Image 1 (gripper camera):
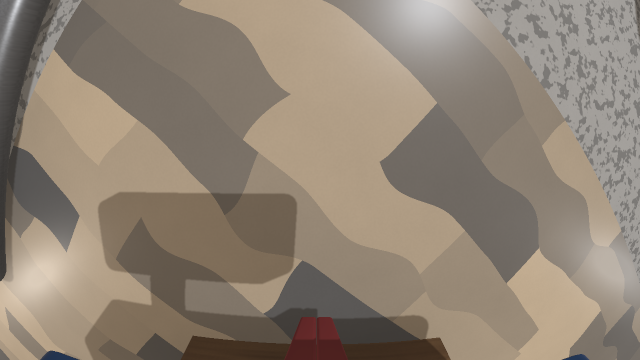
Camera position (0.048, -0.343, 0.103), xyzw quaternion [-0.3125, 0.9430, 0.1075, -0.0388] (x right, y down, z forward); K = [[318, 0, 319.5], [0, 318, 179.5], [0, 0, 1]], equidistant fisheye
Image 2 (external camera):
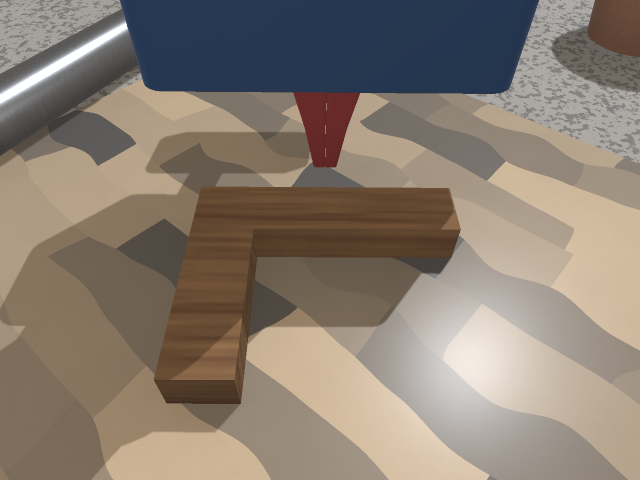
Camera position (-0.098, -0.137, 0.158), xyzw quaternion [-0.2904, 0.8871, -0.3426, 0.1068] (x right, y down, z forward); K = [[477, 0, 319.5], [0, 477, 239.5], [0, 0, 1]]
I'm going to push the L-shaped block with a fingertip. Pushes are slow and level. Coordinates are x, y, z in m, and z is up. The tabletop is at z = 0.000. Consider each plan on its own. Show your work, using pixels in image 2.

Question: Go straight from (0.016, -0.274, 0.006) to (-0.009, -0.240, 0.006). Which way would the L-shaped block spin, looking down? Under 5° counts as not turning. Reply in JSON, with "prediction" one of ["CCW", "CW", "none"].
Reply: Center of mass: (287, 251)
Path: (293, 177) to (289, 240)
The line of the push goes through the center of mass.
That leaves almost no lever to turn it.
Answer: {"prediction": "none"}

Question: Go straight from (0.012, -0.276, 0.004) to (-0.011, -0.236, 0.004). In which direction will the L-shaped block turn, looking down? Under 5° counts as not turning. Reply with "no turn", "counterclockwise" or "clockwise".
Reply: Center of mass: (287, 251)
Path: (303, 181) to (289, 252)
The line of the push goes through the center of mass.
That leaves almost no lever to turn it.
Answer: no turn

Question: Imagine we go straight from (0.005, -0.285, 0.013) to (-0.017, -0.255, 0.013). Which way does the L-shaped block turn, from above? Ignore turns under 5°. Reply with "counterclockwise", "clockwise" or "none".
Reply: Center of mass: (287, 251)
Path: (324, 164) to (325, 219)
Looking along the push, its line passes 0.016 m left of the center of mass.
Pushing on the left turns it clockwise.
Answer: clockwise

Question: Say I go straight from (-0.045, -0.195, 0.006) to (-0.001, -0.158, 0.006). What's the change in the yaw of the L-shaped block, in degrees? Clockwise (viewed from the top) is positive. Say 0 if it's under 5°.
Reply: Center of mass: (287, 251)
Path: (290, 366) to (121, 376)
Looking along the push, its line passes 0.050 m left of the center of mass.
Pushing on the left turns it clockwise.
Answer: 33
